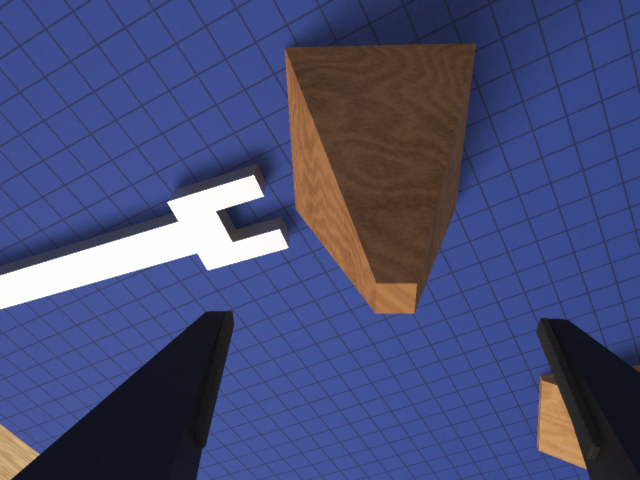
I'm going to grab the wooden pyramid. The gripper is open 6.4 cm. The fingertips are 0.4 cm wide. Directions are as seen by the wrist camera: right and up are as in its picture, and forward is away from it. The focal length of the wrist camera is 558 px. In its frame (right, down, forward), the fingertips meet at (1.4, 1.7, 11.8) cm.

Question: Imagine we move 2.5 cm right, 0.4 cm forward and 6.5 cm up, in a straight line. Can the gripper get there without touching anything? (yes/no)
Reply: yes

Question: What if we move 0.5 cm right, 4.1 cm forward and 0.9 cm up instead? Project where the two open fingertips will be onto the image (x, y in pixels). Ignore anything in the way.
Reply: (273, 265) and (497, 269)

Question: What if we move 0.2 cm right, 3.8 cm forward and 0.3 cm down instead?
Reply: (262, 308) and (492, 313)

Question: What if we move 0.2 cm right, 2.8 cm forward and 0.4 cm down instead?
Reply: (258, 318) and (504, 324)
